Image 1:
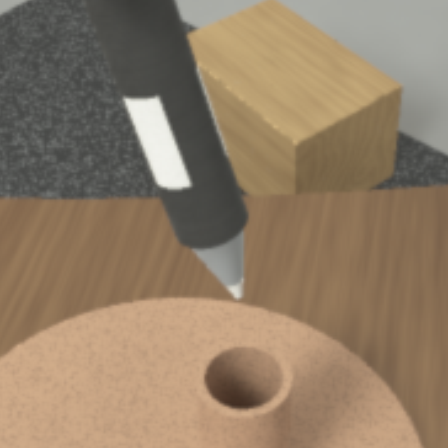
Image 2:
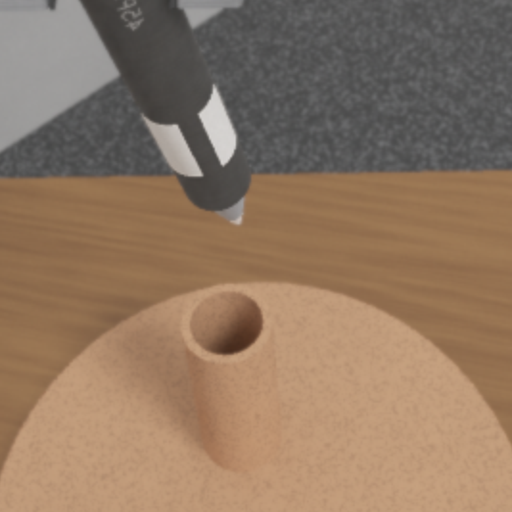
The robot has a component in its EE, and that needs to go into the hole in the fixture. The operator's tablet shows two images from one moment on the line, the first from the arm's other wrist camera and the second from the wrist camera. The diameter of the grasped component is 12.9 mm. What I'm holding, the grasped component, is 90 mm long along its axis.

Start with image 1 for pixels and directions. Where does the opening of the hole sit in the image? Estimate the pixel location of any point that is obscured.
[243, 377]
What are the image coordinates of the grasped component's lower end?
[239, 296]
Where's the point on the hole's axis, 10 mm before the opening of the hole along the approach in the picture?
[243, 350]
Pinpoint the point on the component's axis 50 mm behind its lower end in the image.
[152, 64]
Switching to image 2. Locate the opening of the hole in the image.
[226, 322]
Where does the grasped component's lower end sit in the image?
[237, 221]
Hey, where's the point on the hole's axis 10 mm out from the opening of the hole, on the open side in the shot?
[222, 295]
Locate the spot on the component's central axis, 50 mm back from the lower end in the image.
[171, 83]
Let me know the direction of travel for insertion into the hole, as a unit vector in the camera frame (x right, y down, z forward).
[0.09, 0.79, 0.61]
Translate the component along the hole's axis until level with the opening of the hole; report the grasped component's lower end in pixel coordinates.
[249, 324]
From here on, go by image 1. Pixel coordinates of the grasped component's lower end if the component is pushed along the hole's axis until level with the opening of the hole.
[242, 397]
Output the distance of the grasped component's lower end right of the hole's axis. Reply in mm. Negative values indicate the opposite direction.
0
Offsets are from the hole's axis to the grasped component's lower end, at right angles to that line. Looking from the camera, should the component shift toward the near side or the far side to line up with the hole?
Far side
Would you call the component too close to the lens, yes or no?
Yes
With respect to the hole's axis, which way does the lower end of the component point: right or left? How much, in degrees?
right, 14°
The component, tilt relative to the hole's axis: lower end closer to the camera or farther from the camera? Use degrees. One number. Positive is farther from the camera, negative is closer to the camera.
-8
